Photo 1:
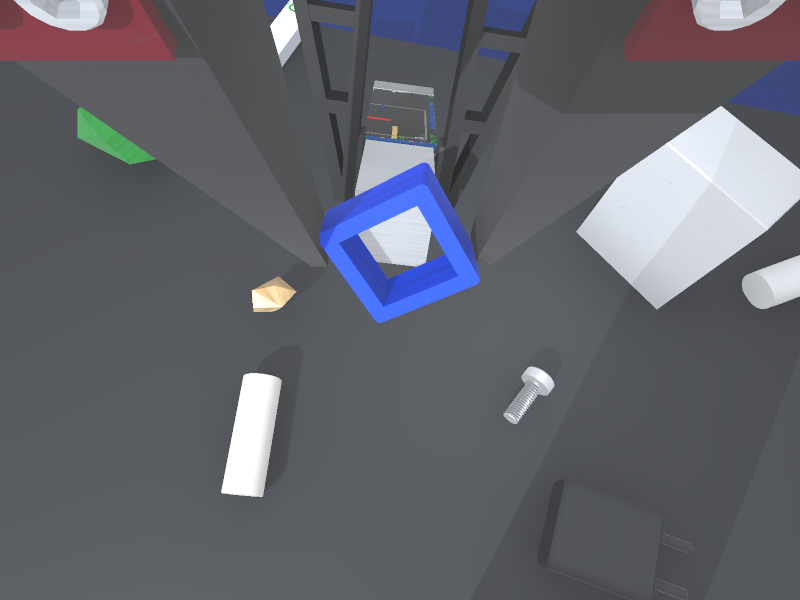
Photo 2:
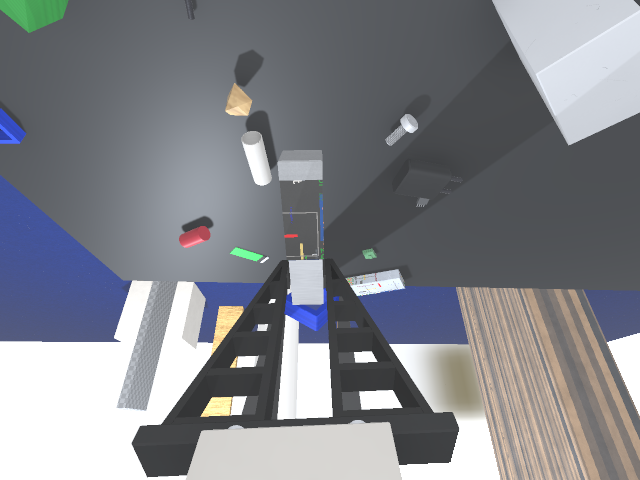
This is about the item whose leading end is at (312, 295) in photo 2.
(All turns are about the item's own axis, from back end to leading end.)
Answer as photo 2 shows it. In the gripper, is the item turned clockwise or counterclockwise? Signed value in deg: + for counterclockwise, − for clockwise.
-29
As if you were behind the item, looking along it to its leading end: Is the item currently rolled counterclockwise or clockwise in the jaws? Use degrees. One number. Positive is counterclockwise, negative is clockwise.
29
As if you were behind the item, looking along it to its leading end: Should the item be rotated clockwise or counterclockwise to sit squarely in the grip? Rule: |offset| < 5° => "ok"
Clockwise
